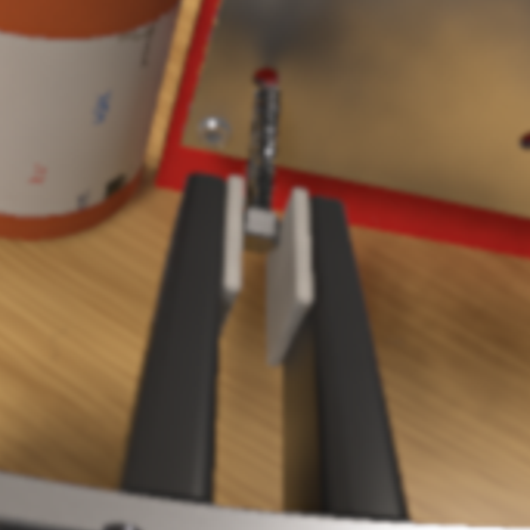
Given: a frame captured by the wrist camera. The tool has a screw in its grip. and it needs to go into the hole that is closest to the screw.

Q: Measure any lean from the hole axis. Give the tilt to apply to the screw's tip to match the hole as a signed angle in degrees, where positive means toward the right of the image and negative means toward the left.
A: -4°
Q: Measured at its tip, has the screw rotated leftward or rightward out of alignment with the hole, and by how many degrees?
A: Rightward, 4°
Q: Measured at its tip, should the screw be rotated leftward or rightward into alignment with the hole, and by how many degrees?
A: Leftward, 4°
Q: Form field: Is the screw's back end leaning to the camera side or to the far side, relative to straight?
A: The back end leans 19° to the far side.
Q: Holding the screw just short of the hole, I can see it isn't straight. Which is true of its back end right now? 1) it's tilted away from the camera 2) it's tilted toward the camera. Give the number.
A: 1
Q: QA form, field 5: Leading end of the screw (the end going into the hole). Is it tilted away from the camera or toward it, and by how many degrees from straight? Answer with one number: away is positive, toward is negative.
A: -19°
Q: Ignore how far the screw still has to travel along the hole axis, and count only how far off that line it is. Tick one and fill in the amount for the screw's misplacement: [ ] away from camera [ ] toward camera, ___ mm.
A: Toward camera, 1.1 mm
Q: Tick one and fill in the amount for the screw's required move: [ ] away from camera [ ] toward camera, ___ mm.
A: Away from camera, 1.1 mm
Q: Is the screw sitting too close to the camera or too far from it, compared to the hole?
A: Too close
